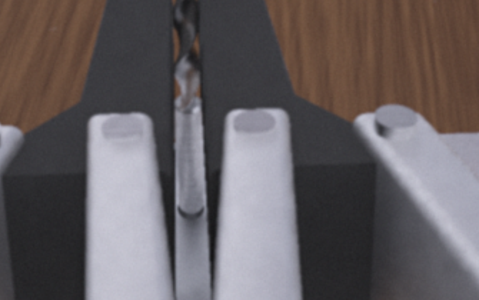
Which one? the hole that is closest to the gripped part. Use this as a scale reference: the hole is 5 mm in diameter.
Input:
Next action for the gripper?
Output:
It's lined up and straight, so guide it straight in.
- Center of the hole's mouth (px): (190, 208)
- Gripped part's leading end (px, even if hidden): (191, 204)
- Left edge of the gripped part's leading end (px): (181, 204)
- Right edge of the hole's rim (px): (204, 207)
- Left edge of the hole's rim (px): (177, 208)
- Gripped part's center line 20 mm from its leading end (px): (188, 132)
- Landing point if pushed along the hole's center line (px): (191, 208)
